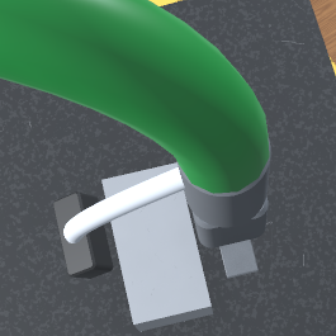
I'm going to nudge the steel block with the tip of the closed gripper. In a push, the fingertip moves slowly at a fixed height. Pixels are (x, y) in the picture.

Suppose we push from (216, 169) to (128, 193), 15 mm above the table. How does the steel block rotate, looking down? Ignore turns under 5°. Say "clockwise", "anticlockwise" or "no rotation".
anticlockwise
